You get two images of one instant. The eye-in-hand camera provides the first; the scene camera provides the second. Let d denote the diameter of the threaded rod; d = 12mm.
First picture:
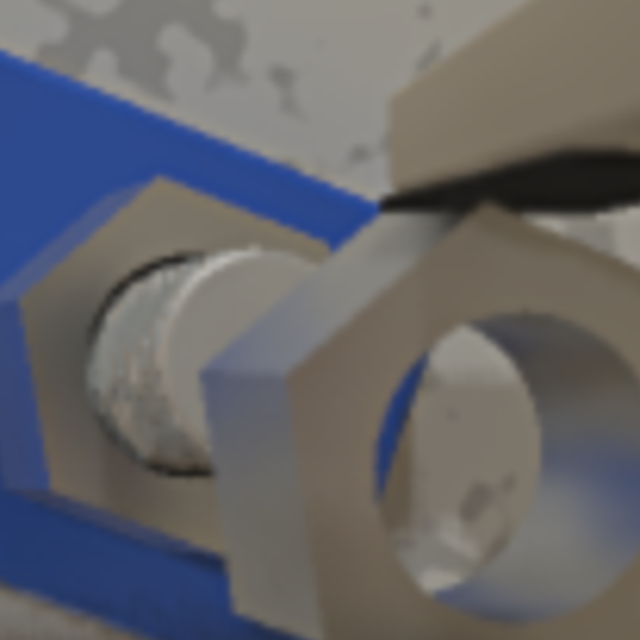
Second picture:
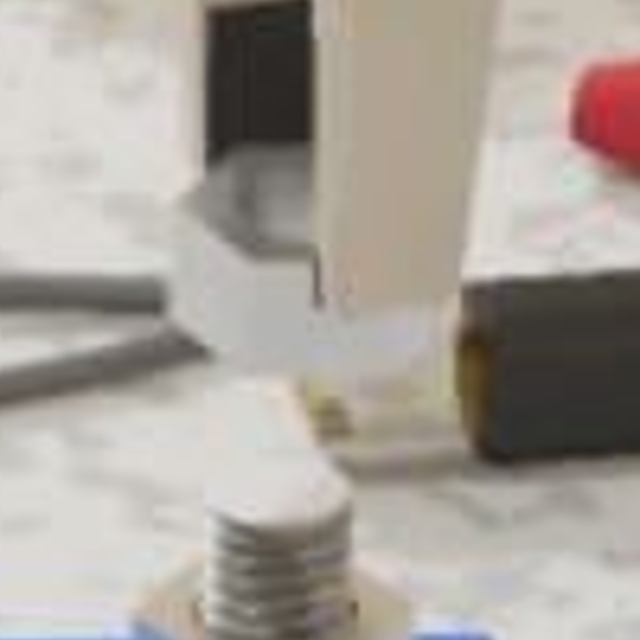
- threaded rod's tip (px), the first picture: (264, 357)
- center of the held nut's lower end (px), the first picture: (410, 454)
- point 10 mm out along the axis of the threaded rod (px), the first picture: (344, 348)
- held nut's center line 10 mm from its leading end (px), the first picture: (517, 468)
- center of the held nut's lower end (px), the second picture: (313, 320)
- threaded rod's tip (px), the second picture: (278, 486)
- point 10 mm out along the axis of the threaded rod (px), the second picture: (282, 370)
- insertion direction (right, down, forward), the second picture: [-0.08, 0.94, 0.34]
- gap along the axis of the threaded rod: 16.6 mm
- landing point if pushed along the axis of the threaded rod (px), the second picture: (307, 513)
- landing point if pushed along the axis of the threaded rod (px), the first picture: (268, 456)
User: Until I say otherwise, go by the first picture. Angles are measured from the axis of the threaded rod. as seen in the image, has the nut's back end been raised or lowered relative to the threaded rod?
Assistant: it's been lowered.
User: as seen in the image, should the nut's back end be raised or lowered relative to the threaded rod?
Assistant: it should be raised.
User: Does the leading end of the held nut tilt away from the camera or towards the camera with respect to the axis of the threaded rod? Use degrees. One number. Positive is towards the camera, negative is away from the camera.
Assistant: -0.5
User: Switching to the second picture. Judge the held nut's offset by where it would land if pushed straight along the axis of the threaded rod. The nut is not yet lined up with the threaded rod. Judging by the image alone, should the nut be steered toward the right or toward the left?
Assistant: Toward the left
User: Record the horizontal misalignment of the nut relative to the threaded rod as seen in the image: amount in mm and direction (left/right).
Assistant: 2.3 mm right
